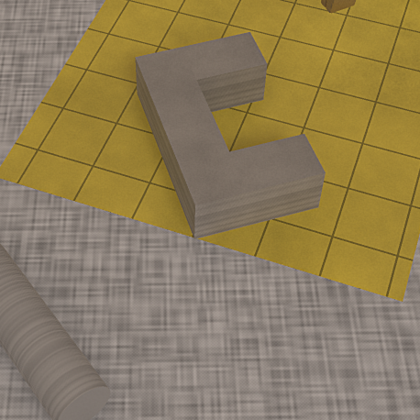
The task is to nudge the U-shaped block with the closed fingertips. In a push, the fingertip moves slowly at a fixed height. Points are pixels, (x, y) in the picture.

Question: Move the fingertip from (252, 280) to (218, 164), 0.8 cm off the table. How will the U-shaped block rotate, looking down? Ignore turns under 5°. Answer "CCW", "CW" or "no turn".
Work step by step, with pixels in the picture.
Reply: In the picture, it goes mostly up.
The center of mass is at (213, 132). Projected to the push's height, it's at (213, 140).
The push's line passes through the center of mass.
Pushing up, through the center of mass, slides it with almost no turn.
Answer: no turn
